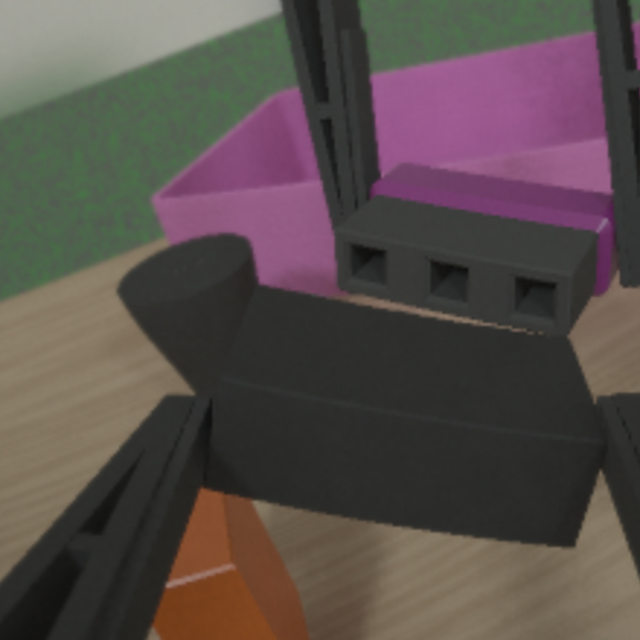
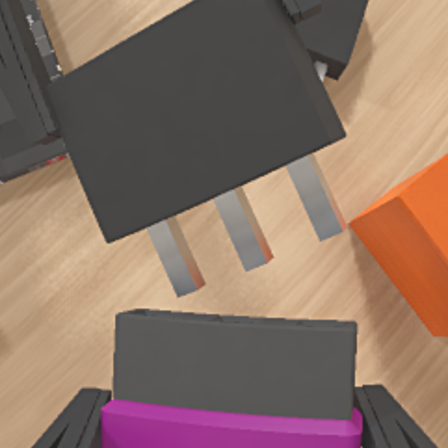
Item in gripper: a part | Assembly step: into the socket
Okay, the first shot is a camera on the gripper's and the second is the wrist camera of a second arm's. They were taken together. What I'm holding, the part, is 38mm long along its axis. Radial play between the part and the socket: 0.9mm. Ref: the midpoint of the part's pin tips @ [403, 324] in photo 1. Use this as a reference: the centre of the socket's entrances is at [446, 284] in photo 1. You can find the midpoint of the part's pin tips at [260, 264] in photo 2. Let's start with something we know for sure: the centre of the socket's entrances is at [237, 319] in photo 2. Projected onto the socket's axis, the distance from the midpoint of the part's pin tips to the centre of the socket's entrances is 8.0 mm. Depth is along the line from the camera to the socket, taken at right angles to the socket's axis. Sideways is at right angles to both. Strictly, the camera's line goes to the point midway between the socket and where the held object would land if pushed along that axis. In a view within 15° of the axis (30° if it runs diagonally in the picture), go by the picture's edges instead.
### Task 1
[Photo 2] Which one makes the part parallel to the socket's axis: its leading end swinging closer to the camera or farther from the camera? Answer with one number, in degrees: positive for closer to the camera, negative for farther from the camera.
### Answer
4.9

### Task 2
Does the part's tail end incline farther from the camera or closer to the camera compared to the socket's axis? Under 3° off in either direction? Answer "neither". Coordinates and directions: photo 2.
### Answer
Closer

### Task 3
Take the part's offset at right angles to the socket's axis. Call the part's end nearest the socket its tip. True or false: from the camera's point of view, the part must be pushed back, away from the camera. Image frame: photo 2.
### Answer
False

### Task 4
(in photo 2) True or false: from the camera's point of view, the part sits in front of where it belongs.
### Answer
False

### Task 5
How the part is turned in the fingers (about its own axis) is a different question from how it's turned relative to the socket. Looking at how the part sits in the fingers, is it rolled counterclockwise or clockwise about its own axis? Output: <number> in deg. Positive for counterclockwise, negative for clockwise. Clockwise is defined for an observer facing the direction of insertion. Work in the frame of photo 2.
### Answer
-11.5

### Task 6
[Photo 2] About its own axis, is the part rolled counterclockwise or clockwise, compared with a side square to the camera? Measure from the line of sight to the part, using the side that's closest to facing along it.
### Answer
Clockwise

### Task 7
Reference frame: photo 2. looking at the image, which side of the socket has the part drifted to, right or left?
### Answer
right

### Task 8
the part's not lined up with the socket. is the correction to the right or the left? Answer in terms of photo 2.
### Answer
to the left

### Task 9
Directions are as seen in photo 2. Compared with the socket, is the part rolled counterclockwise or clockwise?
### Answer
Clockwise
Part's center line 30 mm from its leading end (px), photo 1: [403, 435]
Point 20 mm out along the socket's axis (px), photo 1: [378, 359]
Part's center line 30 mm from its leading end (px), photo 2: [177, 80]
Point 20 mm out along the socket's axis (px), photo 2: [243, 182]
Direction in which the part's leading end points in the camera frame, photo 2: [0.41, 0.90, -0.16]
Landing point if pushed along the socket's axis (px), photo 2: [257, 318]
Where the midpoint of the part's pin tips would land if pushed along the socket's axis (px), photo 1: [429, 295]

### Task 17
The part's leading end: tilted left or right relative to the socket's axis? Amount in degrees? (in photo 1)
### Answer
Left, 15.1°

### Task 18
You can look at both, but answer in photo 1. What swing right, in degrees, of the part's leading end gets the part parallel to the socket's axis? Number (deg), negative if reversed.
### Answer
15.1

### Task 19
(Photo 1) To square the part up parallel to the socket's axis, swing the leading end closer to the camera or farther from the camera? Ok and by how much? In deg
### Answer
Closer, 22.5°

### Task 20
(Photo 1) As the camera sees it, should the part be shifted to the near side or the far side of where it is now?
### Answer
the near side

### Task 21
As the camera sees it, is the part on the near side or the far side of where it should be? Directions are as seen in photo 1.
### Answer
the far side
